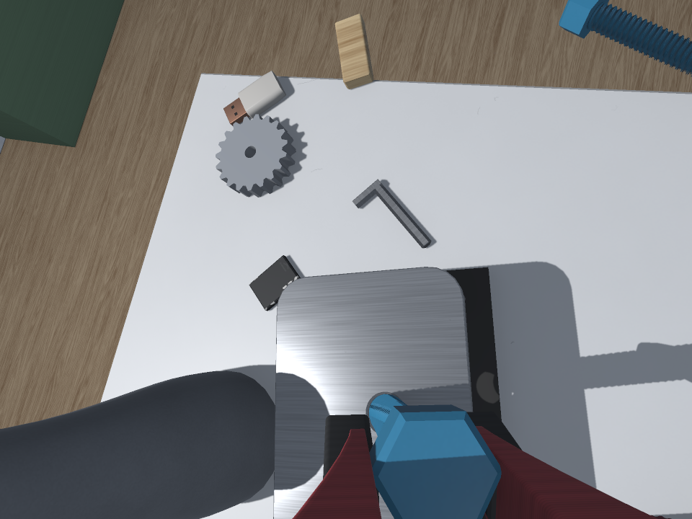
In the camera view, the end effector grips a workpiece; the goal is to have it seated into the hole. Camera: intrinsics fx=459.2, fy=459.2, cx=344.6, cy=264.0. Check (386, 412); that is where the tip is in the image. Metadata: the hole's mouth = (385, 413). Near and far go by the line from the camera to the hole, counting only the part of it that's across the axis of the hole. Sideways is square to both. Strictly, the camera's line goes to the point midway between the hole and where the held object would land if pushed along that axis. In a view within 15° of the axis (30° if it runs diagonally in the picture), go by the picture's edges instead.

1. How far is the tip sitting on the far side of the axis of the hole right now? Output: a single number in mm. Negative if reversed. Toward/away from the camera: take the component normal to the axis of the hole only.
-1.3

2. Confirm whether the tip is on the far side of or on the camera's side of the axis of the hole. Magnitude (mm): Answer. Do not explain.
camera's side, 1.3 mm

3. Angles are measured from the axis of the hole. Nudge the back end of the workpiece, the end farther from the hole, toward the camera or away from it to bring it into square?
Away from it

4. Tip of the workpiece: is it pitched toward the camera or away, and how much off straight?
Away, 18°

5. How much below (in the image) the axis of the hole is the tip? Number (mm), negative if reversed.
-0.3

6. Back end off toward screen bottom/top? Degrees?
Toward screen bottom, 8°

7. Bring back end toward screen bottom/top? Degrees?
Toward screen top, 8°

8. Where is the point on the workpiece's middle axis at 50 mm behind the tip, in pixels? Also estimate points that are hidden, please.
(409, 440)

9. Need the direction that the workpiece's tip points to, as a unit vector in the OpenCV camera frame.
[-0.01, 0.19, 0.98]

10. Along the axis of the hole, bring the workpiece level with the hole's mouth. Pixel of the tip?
(388, 411)

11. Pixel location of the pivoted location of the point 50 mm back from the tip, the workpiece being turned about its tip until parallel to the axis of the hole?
(332, 434)
